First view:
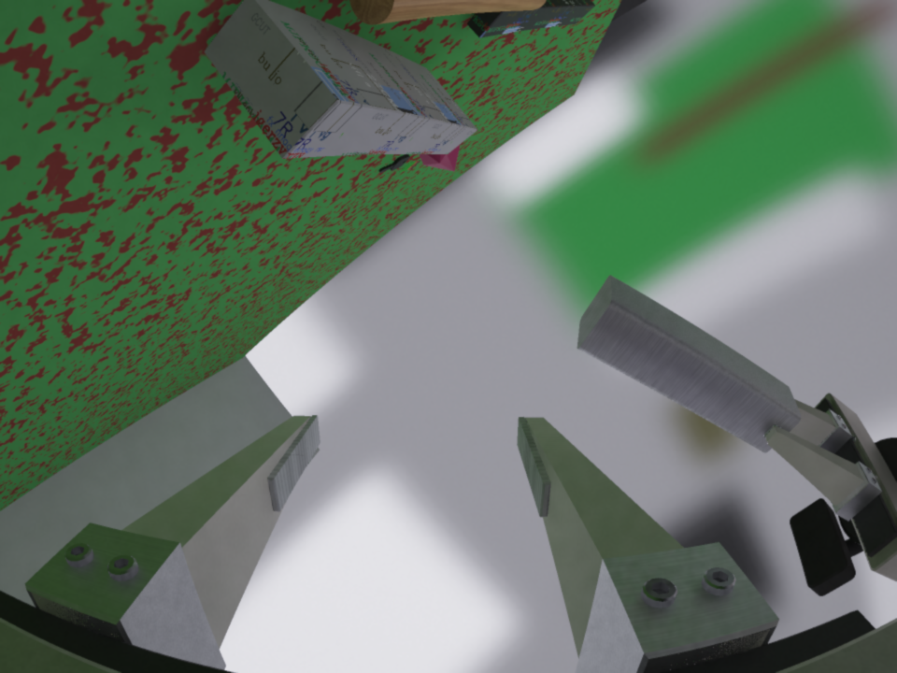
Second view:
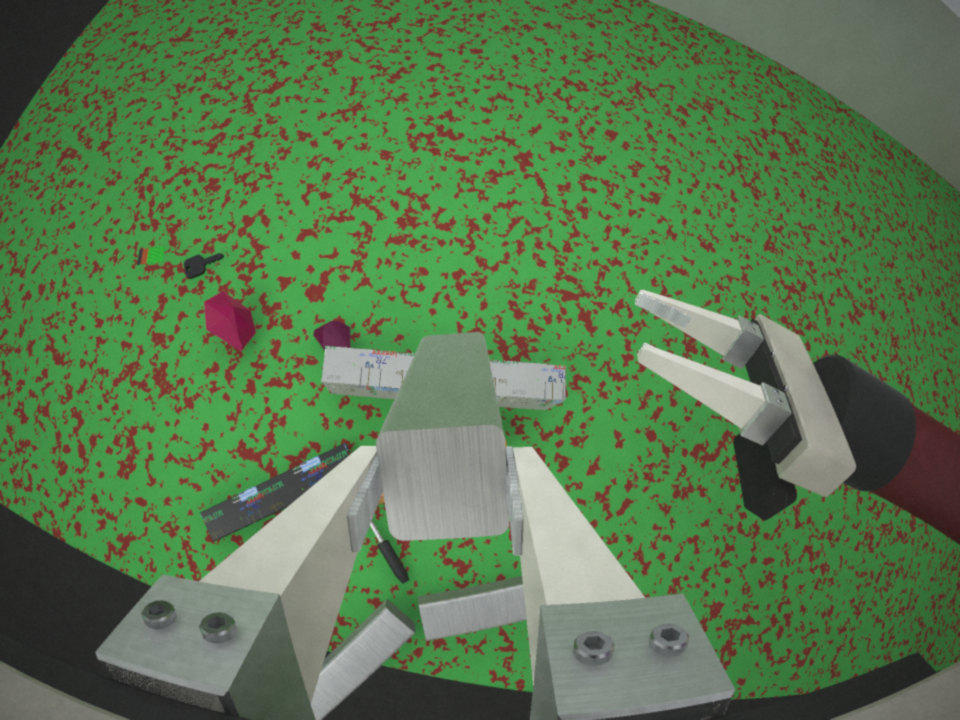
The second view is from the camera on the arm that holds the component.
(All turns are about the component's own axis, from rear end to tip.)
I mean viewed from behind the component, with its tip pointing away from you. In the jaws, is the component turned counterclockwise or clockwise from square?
Counterclockwise

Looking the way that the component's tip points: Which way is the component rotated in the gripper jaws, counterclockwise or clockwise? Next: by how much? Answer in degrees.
4° counterclockwise

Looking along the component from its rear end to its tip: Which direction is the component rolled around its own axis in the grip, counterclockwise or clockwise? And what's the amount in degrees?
4° counterclockwise
